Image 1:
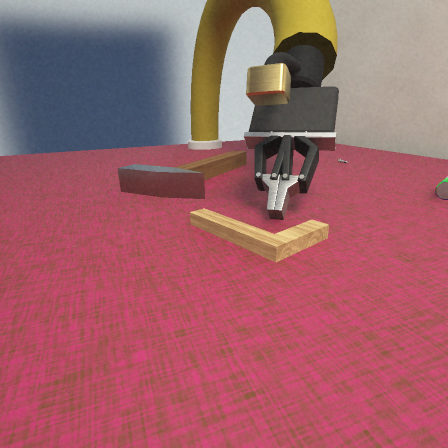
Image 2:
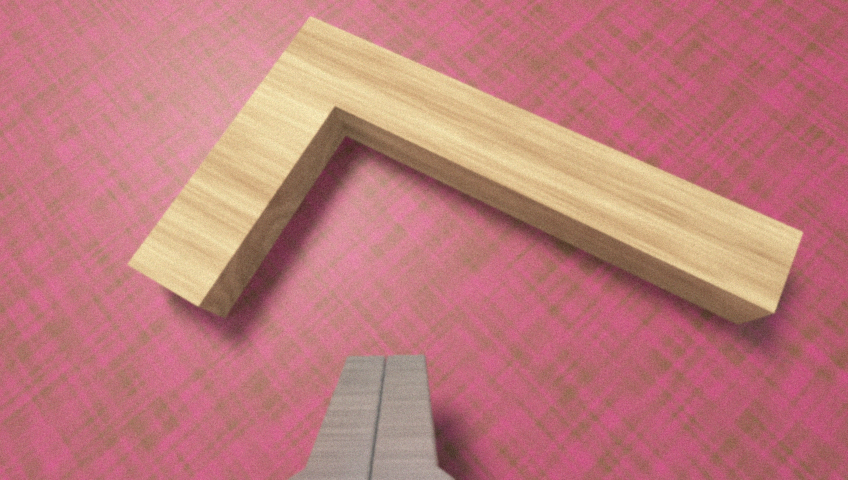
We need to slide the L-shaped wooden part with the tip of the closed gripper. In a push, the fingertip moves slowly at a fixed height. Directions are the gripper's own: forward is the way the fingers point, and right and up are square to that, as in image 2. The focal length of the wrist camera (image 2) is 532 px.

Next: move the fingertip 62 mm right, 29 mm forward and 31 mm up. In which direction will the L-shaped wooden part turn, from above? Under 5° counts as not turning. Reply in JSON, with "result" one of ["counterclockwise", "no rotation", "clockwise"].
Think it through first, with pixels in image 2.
The push goes from [390, 404] to [706, 171].
In image 2, it goes mostly right.
The center of mass is at [430, 171].
The push's line passes below the center of mass.
Pushing right, below the center of mass, turns it counterclockwise.
Answer: {"result": "counterclockwise"}
